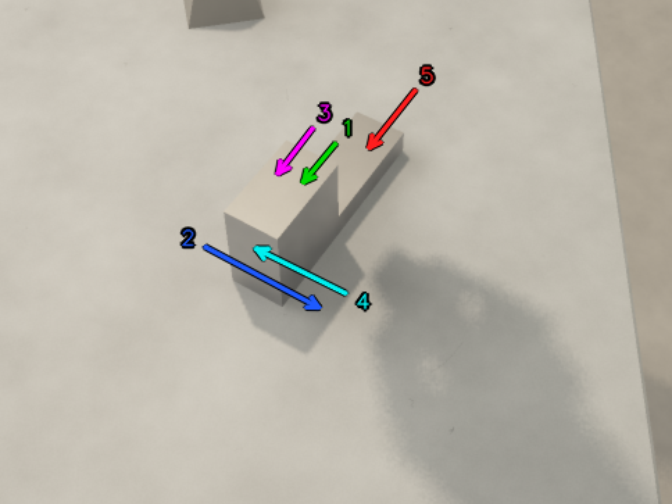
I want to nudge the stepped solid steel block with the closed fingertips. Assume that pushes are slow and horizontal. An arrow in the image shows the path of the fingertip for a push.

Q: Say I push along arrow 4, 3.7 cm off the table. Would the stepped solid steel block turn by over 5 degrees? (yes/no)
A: yes

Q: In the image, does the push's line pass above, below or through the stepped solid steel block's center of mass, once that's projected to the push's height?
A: Below it

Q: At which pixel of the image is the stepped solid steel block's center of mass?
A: (301, 209)

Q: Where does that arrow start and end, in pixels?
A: From (345, 293) to (256, 248)
